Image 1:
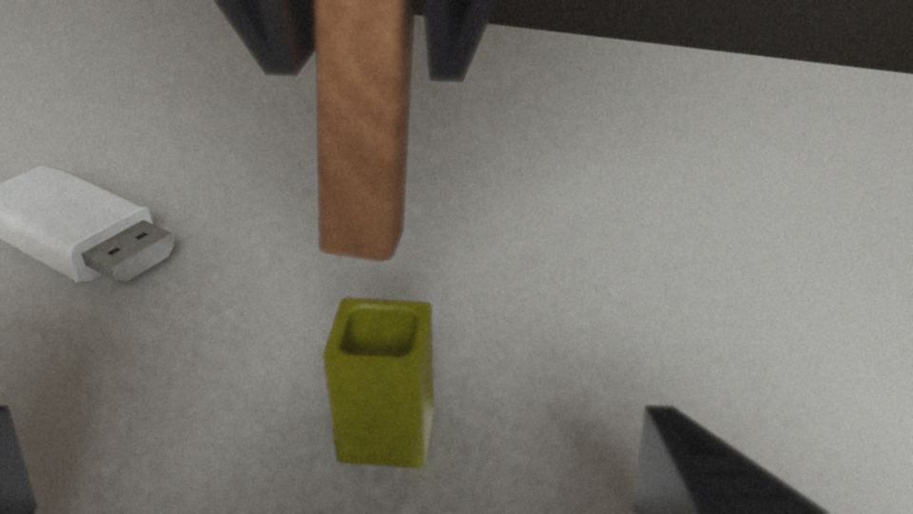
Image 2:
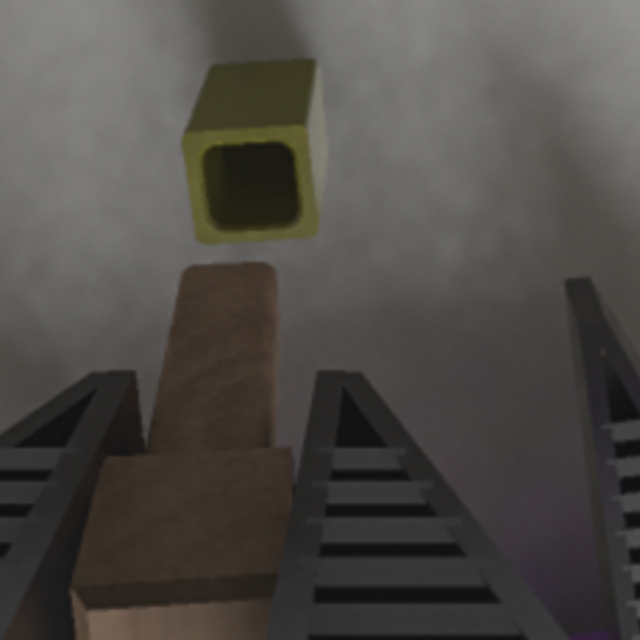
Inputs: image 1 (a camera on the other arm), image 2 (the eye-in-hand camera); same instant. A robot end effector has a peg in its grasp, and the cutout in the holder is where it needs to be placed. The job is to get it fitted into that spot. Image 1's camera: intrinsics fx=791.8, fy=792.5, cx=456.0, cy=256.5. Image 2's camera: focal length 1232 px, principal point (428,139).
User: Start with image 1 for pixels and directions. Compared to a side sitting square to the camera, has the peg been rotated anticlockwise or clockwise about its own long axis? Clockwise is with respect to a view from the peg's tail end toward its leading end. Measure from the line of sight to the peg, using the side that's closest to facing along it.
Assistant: Clockwise
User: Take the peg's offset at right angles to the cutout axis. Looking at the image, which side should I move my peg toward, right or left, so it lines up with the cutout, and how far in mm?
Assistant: Right, 1.2 mm
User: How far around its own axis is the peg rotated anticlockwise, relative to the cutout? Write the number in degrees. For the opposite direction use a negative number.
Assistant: -3.4
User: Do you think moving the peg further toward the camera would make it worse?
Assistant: Yes
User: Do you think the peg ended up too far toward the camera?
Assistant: Yes
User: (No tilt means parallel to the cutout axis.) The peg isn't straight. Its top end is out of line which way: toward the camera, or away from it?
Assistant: away
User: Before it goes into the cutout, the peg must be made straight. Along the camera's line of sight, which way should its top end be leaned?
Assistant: Toward the camera
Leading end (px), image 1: (362,237)
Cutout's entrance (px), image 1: (379,329)
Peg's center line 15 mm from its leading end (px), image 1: (364,122)
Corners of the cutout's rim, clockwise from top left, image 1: (351,305), (418,309), (409,356), (336,351)
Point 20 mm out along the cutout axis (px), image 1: (370,206)
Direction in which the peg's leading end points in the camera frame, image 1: [-0.08, 0.84, 0.54]
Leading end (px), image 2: (230,305)
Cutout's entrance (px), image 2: (250,186)
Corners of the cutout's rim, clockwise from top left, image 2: (198,147), (292,141), (301,224), (210,230)
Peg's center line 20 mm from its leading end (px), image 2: (216,425)
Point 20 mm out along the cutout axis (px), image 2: (227,282)
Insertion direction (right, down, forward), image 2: [-0.03, -0.40, 0.92]
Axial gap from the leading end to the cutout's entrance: 17.9 mm
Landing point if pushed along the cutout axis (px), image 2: (250,218)
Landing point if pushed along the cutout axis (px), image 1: (371,347)
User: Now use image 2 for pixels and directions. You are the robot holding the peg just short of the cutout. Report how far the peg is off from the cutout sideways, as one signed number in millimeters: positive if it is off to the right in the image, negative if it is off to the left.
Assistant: +0.8 mm
